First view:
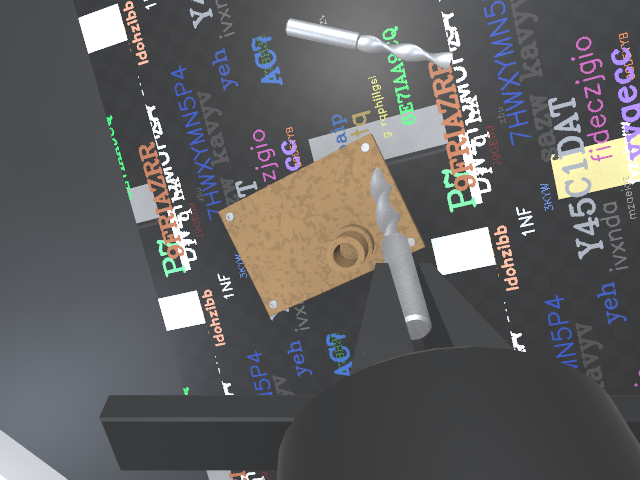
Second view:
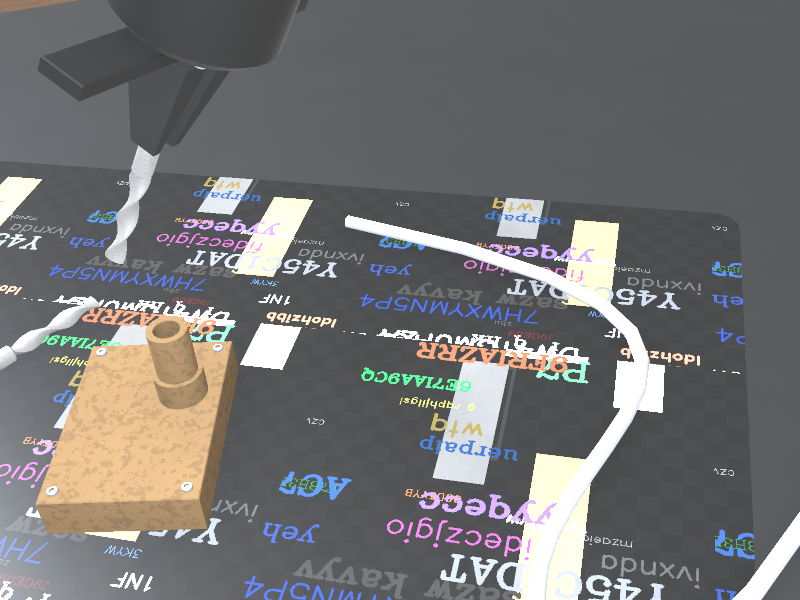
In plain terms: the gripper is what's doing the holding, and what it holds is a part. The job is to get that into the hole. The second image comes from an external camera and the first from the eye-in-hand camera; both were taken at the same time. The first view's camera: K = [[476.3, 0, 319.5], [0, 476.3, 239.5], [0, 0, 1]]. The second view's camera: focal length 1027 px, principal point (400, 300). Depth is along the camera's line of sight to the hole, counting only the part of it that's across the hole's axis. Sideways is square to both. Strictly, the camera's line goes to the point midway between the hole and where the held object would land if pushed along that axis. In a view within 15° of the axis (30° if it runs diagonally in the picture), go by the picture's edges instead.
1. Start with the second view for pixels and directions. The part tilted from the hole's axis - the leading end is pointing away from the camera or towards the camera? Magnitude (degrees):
13 deg away

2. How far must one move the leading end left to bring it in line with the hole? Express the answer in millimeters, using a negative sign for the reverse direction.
-12.6

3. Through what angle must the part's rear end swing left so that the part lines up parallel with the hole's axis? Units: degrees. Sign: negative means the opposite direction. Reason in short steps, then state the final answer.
Leading end at (114, 258)
50 mm back along its center line: (143, 168)
If it were straight, that would be at (84, 155)
The difference has a component of 53.3 px right
At about 2.63 px/mm, that's 53.3 / 2.63 = 20.3 mm
Its rear end leans asin(20.3 / 50) = 24° that way, so its leading end points left
Final answer: 24

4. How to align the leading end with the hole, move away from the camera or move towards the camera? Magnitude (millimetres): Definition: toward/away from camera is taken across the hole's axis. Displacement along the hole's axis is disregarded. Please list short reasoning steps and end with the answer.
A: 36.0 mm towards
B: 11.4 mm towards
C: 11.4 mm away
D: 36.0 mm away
Leading end at (114, 258), hole at (166, 329)
Gap along the axis ≈ 15.4 mm
Pushed straight in, it lands at (122, 287)
Its miss has a component of 51.5 px away from the camera
Scale that way ≈ 1.43 px/mm
Offset = 51.5 / 1.43 = 36.0 mm
Final answer: A
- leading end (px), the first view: (378, 177)
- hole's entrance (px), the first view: (345, 255)
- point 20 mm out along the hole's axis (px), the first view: (339, 263)
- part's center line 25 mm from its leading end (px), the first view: (385, 207)
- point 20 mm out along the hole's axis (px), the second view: (156, 290)
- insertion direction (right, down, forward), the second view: [0.06, 0.78, 0.63]
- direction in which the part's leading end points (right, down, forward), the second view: [-0.40, 0.68, 0.62]
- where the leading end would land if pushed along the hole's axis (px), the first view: (380, 176)

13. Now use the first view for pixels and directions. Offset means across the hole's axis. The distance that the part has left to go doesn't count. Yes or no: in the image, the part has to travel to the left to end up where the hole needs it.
Yes

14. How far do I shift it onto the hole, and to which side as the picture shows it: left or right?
15.1 mm to the left

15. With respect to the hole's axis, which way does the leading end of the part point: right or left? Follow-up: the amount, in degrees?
9 deg left
